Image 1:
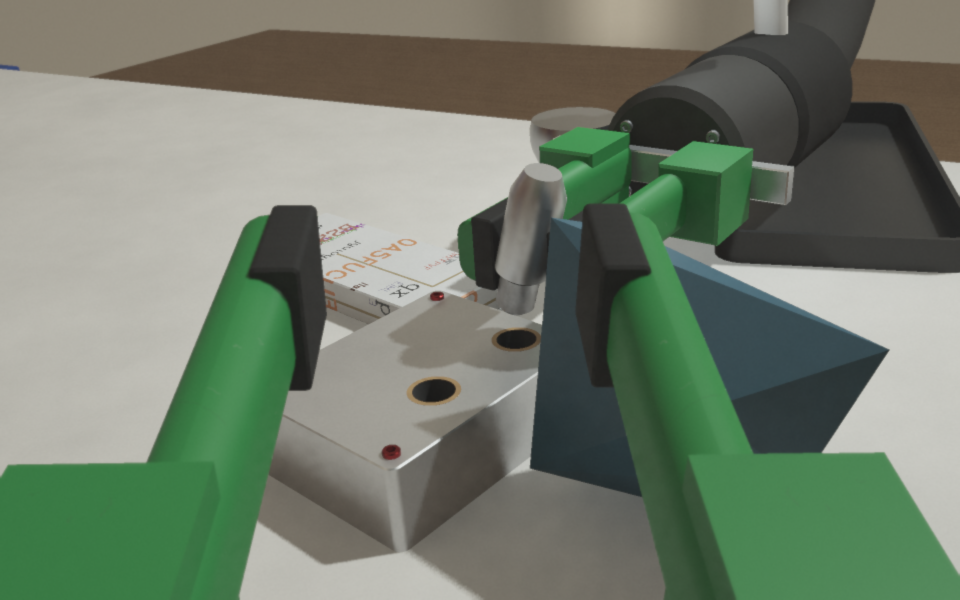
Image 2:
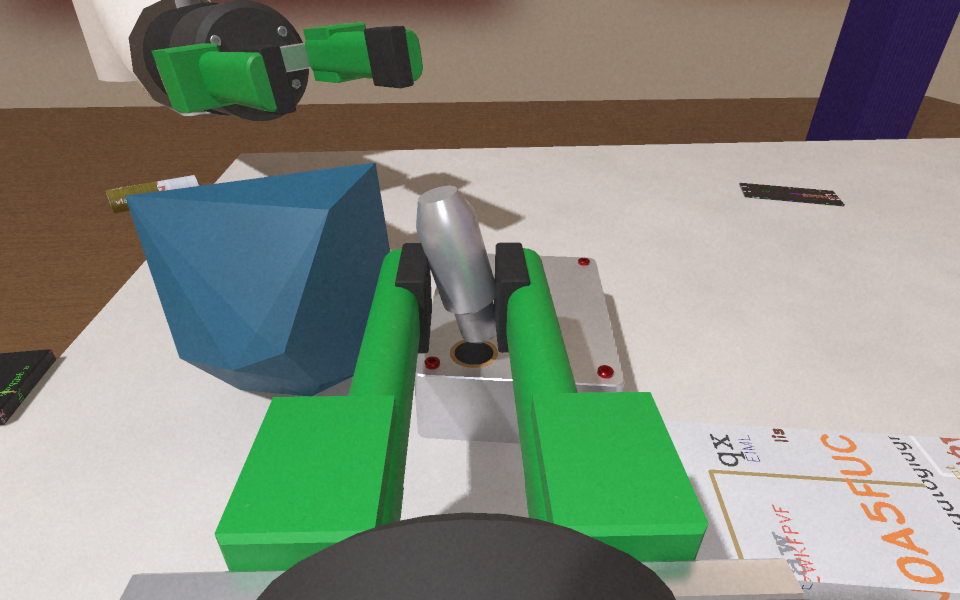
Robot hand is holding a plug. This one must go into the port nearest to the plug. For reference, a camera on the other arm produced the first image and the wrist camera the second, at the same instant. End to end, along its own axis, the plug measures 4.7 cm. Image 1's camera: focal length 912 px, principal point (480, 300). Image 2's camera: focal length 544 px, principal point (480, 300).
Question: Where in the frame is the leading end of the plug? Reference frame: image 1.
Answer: (514, 307)

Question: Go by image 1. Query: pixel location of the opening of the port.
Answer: (516, 339)

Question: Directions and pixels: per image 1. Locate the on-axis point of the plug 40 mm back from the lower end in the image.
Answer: (538, 193)

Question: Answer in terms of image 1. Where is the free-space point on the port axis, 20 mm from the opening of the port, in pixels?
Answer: (513, 280)

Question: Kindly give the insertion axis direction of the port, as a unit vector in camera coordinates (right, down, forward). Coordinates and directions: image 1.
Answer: [0.06, 0.90, 0.44]

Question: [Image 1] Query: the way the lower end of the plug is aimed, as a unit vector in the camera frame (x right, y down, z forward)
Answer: [-0.15, 0.81, 0.57]

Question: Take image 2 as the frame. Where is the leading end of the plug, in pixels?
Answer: (482, 334)

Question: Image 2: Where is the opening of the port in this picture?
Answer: (473, 352)

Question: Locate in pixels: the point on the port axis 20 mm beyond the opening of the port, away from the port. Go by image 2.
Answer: (474, 299)

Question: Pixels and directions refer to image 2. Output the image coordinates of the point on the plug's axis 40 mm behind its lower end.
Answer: (444, 217)

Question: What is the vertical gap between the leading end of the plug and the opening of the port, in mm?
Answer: 9.1 mm

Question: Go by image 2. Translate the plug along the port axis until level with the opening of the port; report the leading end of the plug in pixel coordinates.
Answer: (481, 358)

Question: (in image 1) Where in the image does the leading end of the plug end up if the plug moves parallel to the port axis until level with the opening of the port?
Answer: (515, 333)

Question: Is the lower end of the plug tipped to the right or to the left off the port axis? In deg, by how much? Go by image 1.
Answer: left, 12°

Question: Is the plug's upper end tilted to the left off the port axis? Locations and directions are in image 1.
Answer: no

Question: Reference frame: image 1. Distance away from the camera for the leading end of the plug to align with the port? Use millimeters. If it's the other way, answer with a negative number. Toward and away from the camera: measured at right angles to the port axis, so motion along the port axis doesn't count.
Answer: -3.9

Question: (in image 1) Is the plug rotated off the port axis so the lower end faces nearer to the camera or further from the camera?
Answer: further

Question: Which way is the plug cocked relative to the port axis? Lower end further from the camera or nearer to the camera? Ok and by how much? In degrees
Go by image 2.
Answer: 0°
